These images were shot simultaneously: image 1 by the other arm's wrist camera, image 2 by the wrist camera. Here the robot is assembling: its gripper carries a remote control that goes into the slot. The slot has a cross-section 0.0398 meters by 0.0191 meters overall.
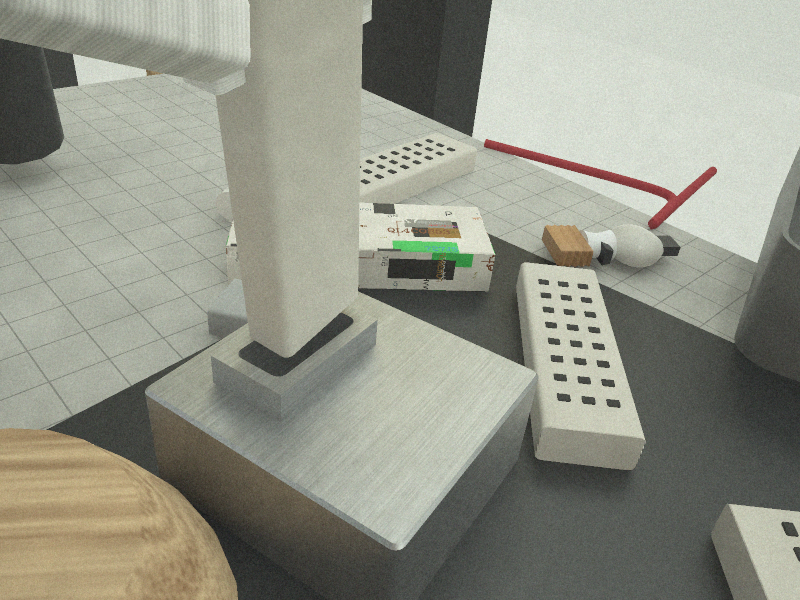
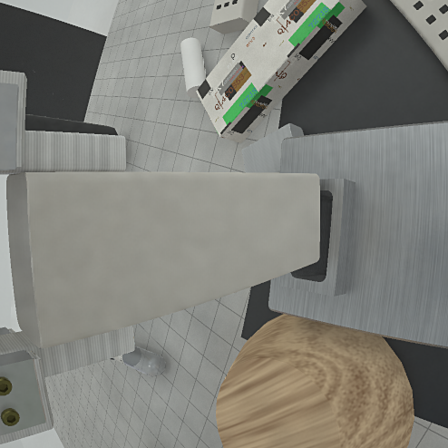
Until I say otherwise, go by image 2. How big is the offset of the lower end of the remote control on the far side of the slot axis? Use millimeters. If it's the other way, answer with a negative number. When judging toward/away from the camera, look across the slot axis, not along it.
+3
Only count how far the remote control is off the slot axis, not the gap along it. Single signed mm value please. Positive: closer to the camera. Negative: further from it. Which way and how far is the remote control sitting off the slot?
-3
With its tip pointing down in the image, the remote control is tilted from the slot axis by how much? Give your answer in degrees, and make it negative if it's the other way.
-9
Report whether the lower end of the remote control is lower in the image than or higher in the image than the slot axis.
Higher
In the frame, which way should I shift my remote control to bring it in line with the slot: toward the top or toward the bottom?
bottom
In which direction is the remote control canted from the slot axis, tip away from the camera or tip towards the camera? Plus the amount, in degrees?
Away, 4°
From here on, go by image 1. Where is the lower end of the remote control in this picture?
(305, 314)
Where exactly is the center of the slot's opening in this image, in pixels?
(298, 336)
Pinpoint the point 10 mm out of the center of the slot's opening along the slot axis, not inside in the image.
(298, 311)
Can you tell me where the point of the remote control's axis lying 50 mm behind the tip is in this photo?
(298, 191)
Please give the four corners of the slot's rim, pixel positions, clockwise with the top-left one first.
(233, 354), (314, 299), (357, 320), (279, 379)
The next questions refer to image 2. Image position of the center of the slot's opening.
(311, 235)
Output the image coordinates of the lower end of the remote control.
(302, 217)
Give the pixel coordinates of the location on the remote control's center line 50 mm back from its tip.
(227, 230)
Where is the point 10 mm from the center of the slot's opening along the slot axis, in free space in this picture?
(298, 234)
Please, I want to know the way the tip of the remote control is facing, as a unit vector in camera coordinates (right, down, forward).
[0.71, -0.03, 0.70]
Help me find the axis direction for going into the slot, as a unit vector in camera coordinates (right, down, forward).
[0.75, 0.12, 0.65]
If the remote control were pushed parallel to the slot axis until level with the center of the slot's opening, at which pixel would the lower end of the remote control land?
(306, 218)
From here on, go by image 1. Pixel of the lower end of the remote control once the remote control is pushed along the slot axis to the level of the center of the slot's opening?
(305, 322)
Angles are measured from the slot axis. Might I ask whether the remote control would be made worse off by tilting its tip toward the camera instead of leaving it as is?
No
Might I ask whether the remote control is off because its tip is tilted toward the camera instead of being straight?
No
